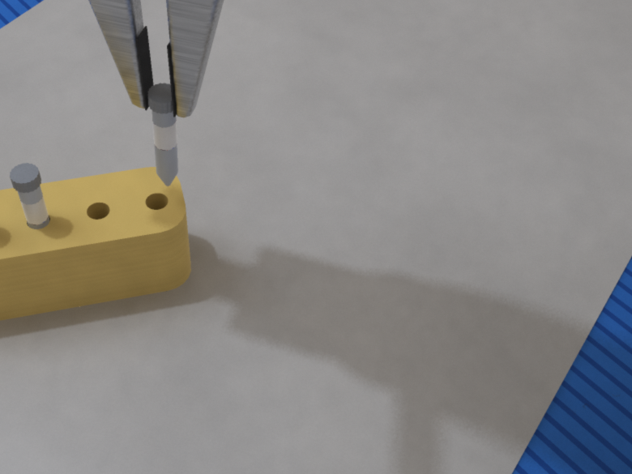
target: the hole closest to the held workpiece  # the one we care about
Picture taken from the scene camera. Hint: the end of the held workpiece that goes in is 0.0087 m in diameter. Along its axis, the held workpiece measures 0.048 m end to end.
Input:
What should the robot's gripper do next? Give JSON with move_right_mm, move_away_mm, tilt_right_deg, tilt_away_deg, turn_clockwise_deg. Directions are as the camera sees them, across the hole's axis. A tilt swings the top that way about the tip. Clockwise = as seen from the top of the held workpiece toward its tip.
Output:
{"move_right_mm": -5.3, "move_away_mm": -1.6, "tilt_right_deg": -2, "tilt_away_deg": 1, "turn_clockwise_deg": 0}
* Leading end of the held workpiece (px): (167, 184)
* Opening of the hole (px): (156, 201)
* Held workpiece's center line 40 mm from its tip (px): (163, 110)
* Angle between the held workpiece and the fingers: 3°
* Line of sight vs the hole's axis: 43°
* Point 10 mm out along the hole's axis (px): (154, 184)
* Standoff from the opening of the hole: 7.7 mm
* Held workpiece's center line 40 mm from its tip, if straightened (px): (159, 108)
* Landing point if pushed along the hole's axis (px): (169, 197)
